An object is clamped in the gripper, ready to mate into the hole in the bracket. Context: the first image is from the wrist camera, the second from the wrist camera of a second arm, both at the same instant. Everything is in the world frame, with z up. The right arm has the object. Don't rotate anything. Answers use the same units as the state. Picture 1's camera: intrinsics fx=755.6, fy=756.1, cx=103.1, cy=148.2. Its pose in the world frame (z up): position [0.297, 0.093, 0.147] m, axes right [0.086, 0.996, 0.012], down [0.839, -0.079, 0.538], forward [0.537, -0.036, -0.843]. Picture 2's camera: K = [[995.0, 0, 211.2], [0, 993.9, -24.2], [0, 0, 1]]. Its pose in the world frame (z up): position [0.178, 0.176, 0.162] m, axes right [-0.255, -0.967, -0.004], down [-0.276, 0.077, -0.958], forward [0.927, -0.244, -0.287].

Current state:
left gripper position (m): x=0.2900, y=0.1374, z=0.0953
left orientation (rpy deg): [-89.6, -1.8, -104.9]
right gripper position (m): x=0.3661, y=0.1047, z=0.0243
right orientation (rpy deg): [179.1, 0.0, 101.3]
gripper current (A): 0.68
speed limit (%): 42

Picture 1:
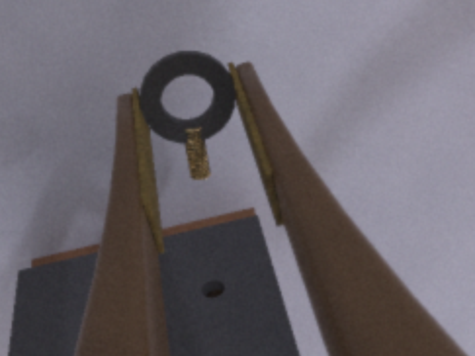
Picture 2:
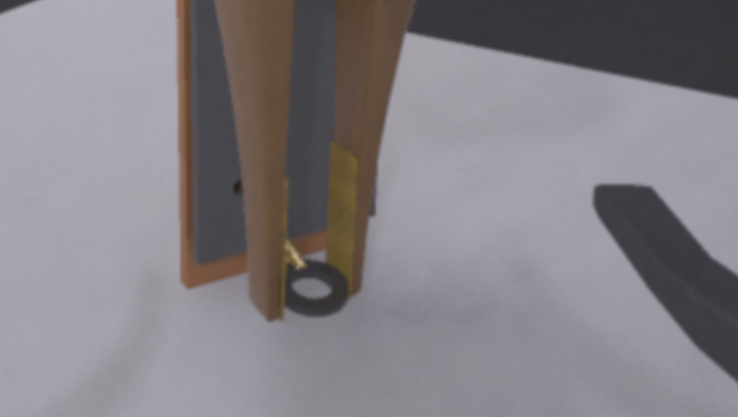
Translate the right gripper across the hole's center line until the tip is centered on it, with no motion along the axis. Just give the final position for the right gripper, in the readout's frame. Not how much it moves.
x=0.3668, y=0.1012, z=0.0255
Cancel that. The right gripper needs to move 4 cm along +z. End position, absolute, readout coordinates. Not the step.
x=0.3661, y=0.1047, z=0.0643
